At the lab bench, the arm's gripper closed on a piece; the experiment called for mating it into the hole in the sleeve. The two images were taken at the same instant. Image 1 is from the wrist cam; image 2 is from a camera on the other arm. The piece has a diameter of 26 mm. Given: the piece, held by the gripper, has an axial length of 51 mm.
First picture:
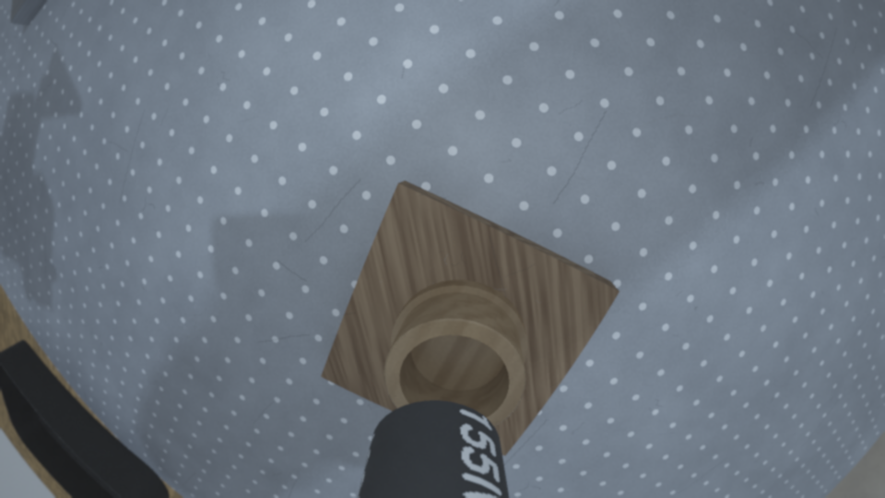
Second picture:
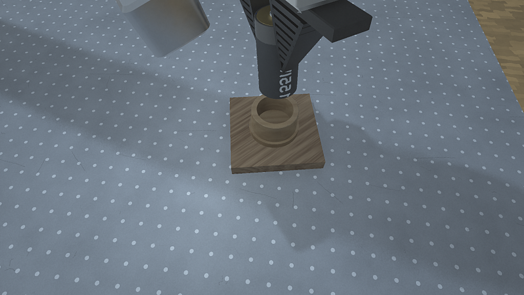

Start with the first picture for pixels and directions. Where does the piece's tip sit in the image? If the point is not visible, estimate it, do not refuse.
(435, 449)
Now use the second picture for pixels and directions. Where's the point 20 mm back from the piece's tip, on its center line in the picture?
(277, 61)
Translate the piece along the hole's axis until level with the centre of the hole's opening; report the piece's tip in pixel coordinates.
(276, 110)
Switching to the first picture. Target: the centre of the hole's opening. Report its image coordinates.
(453, 383)
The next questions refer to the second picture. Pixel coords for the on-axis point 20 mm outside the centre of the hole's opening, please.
(276, 90)
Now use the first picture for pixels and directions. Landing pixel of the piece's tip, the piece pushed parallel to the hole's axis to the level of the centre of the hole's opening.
(447, 382)
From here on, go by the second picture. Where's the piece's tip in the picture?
(277, 86)
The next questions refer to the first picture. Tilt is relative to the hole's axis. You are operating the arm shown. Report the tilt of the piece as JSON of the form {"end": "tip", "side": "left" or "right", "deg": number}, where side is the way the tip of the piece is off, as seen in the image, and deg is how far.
{"end": "tip", "side": "left", "deg": 5}
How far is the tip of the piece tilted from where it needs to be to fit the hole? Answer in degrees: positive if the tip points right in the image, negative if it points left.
-5°
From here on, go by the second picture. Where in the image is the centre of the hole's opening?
(275, 109)
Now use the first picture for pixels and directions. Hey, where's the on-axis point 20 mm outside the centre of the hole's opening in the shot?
(446, 434)
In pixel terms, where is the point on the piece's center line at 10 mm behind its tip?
(434, 484)
